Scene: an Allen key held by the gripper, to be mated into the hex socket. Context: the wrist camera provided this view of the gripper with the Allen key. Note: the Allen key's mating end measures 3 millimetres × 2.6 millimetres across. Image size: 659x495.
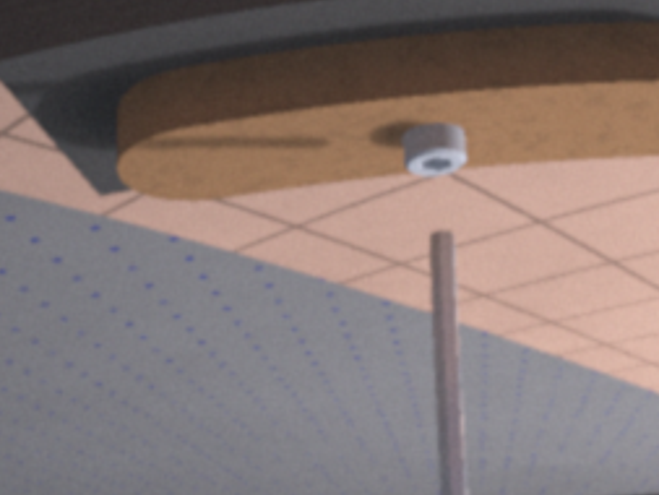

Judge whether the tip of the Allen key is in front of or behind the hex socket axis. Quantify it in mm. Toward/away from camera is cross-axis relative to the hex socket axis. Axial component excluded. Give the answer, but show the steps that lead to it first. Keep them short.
Tip at (442, 234), hex socket at (435, 164)
Gap along the axis ≈ 7.5 mm
Pushed straight in, it lands at (437, 174)
Its miss has a component of 9.4 px away from the viewer
Scale that way ≈ 3.52 px/mm
Offset = 9.4 / 3.52 = 2.7 mm
=> behind, 2.7 mm
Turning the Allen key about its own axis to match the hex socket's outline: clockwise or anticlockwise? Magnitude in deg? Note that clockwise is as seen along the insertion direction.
Unclear from this view: somewhere between 23° clockwise and 22° anticlockwise. I'd look again from closer, or from another side.
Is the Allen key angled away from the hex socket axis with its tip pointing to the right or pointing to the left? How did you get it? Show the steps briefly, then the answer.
Tip at (442, 234)
20 mm back along its center line: (449, 403)
If it were straight, that would be at (456, 405)
The difference has a component of 7.6 px to the left
At about 9.28 px/mm, that's 7.6 / 9.28 = 0.8 mm
Its tail end leans asin(0.8 / 20) = 2° that way, so its tip points to the right
=> right
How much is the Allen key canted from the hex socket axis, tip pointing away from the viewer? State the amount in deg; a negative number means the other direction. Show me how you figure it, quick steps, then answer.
Tip at (442, 234)
20 mm back along its center line: (449, 403)
If it were straight, that would be at (456, 405)
The difference has a component of 1.8 px toward the viewer
At about 1.91 px/mm, that's 1.8 / 1.91 = 0.9 mm
Its tail end leans asin(0.9 / 20) = 3° that way, so its tip points away from the viewer
=> 3
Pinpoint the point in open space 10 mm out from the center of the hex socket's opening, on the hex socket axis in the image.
(442, 246)
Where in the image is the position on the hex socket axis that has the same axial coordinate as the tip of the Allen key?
(440, 225)
